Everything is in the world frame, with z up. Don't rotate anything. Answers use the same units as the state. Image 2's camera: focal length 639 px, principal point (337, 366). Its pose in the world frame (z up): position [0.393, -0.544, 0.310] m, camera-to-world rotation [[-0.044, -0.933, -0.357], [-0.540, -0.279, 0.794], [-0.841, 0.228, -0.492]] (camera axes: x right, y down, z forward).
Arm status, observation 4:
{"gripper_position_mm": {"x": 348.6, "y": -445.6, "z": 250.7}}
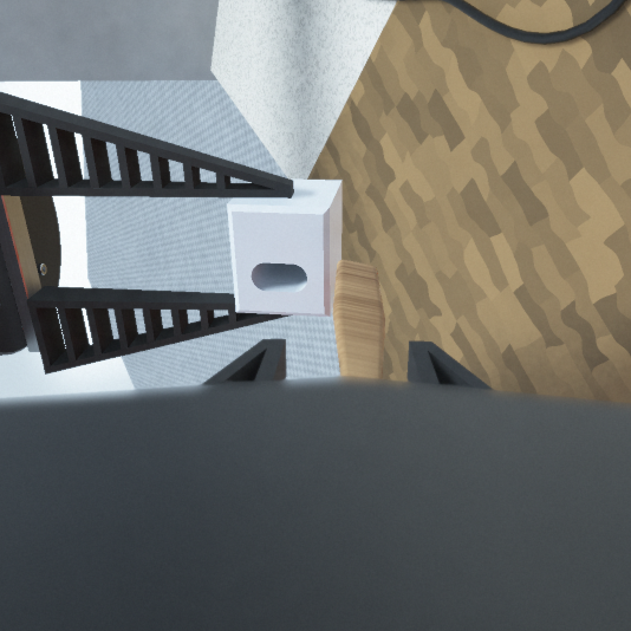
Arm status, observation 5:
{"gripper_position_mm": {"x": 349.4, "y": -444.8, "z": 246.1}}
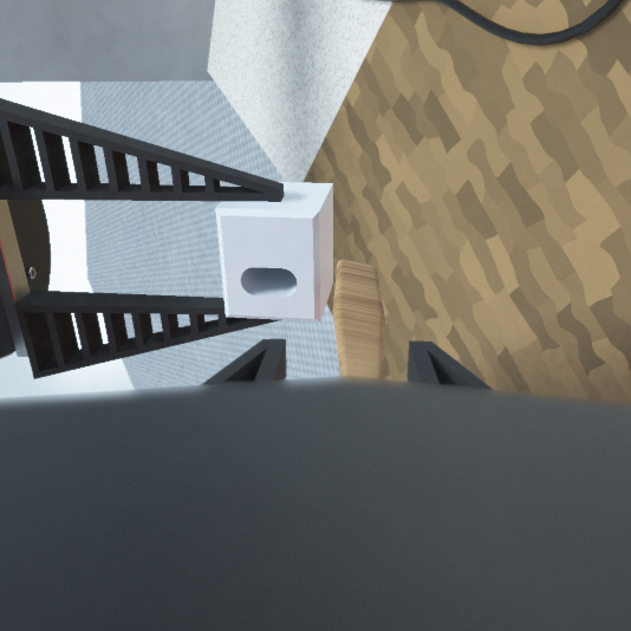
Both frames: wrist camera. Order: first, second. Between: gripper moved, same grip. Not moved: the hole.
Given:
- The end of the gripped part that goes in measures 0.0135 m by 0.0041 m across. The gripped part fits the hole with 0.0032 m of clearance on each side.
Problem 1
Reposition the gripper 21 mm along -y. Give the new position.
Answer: {"x": 349.4, "y": -465.8, "z": 246.1}
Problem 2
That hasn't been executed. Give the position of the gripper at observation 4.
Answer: {"x": 348.6, "y": -445.6, "z": 250.7}
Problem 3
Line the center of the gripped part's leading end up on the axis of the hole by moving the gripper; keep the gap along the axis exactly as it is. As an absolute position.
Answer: {"x": 343.2, "y": -424.2, "z": 269.6}
